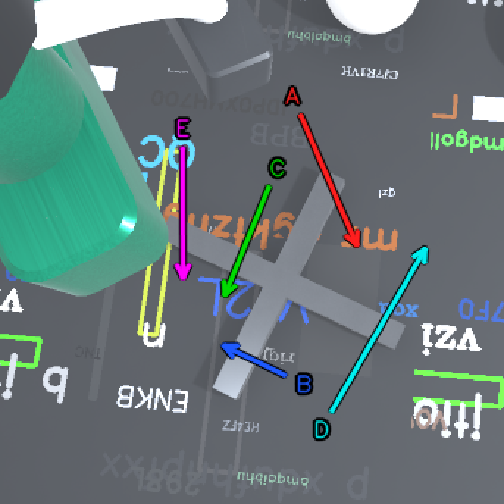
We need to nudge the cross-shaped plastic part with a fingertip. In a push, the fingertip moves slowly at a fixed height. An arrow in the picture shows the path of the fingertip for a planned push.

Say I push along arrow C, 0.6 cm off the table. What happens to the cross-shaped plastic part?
It slides, and turns counterclockwise by about 25° (seen from above).
